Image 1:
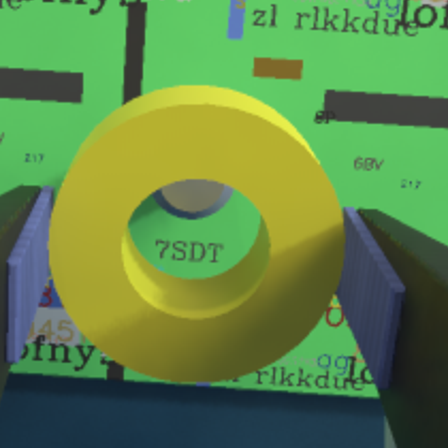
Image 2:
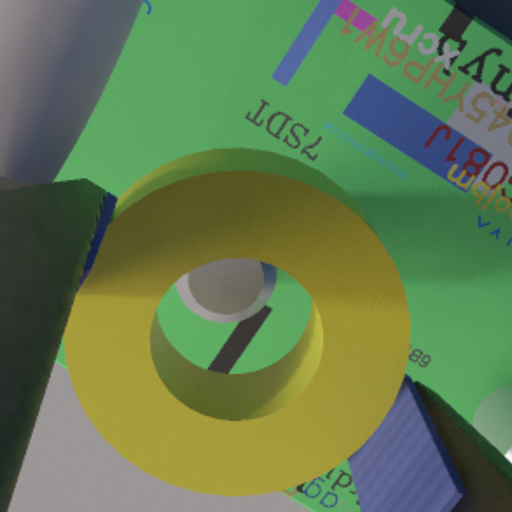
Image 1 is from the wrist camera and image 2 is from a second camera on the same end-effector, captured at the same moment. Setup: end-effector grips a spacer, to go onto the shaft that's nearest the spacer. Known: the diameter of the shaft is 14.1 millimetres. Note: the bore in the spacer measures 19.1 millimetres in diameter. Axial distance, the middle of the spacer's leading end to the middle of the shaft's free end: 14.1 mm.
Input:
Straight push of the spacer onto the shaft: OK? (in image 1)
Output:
Yes. It's lined up and straight, so push it straight on.

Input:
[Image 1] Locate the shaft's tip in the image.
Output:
(192, 180)

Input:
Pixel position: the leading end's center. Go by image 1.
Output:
(193, 217)

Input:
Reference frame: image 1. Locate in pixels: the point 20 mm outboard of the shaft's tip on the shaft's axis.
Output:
(195, 219)

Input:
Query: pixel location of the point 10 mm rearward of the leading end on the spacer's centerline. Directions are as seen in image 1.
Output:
(195, 240)

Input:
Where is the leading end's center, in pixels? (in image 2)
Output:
(233, 301)

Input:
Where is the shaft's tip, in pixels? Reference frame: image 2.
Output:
(225, 278)

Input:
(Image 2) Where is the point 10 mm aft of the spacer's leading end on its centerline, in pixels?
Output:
(235, 329)

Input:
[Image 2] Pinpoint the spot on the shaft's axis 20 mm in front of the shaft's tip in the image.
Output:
(227, 327)

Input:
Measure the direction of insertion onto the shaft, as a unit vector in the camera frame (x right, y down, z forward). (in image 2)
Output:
[0.03, -0.31, 0.95]

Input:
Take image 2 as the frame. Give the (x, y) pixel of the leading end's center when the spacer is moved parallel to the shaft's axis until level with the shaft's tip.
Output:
(231, 269)

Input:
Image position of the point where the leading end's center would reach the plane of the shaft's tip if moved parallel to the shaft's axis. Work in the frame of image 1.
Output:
(191, 189)
